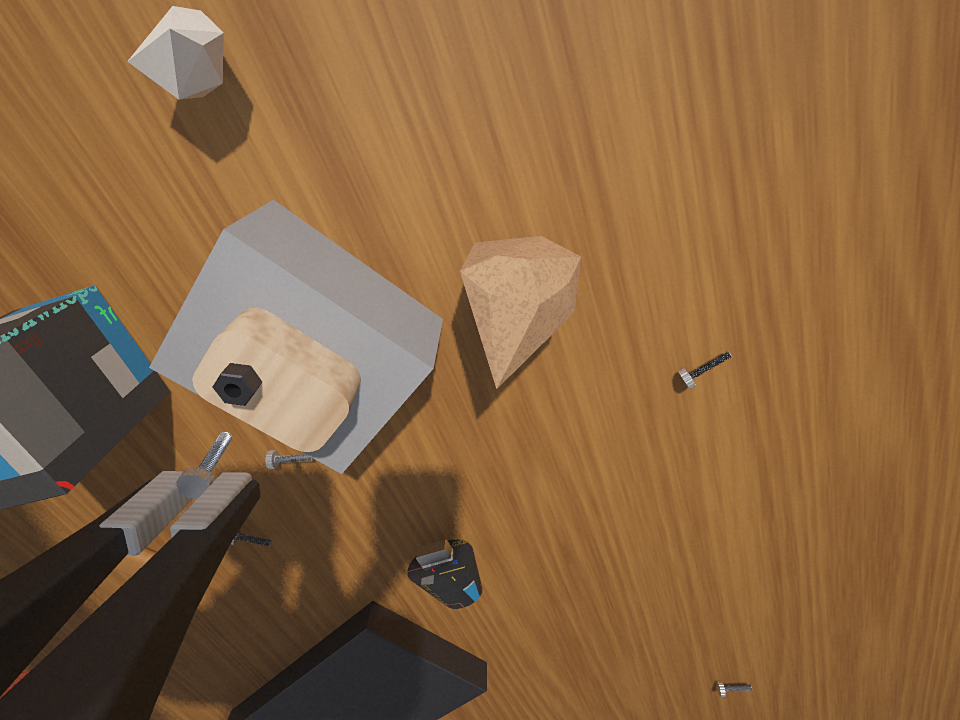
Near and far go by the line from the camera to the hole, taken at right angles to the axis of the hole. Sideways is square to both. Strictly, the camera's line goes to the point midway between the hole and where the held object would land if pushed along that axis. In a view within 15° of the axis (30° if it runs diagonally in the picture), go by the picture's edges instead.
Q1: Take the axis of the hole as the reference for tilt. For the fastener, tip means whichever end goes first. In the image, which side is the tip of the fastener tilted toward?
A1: Left
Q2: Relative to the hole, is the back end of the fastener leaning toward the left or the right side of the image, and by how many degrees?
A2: Toward the right side, 3 degrees
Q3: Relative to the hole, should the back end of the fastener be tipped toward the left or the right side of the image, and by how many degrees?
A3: Toward the left side, 3 degrees
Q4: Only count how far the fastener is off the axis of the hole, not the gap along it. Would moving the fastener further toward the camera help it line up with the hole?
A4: Yes
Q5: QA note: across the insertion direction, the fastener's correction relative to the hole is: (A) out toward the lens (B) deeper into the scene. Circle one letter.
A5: A
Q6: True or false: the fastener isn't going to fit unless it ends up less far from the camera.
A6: True
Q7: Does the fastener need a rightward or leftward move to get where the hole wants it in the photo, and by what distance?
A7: Leftward, 5 mm
